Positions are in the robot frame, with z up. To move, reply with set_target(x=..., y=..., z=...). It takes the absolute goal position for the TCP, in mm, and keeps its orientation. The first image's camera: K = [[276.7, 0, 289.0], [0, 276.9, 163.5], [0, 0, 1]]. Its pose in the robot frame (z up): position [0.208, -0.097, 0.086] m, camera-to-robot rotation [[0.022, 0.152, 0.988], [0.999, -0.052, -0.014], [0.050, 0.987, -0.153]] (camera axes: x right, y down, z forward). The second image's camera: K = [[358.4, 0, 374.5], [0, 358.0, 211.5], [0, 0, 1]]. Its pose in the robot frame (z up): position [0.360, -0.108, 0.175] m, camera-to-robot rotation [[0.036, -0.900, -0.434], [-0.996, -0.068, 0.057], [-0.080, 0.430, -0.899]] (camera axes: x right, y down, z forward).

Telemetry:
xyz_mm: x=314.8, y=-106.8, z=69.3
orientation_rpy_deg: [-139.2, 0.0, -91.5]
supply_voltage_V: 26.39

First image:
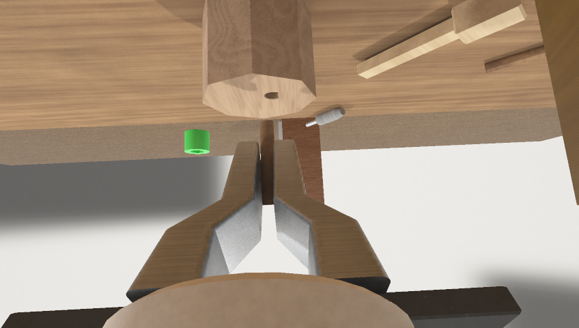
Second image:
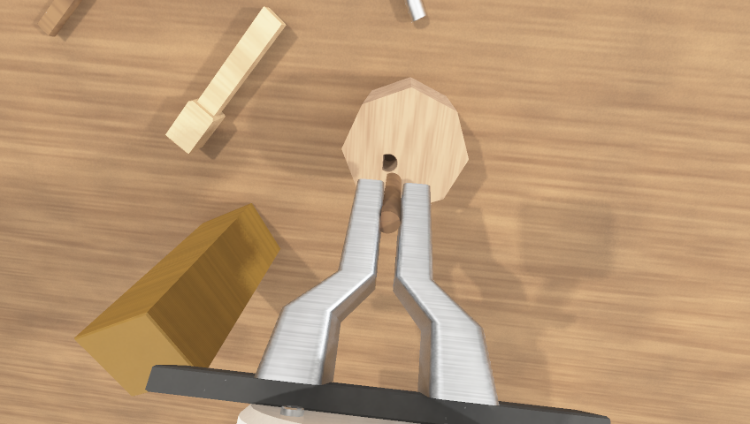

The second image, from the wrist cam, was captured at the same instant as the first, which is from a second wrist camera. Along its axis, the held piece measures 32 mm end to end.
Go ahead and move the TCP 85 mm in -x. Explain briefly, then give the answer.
Now at x=314.8, y=-106.8, z=69.3
Move by x=-85.0, y=0.0, z=0.0
x: 314.8 - 85.0 = 229.8
y: -106.8 + 0.0 = -106.8
z: 69.3 + 0.0 = 69.3
=> set_target(x=229.8, y=-106.8, z=69.3)

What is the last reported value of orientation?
[-139.2, 0.0, -91.5]

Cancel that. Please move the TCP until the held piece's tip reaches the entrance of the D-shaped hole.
set_target(x=317.8, y=-104.6, z=56.9)
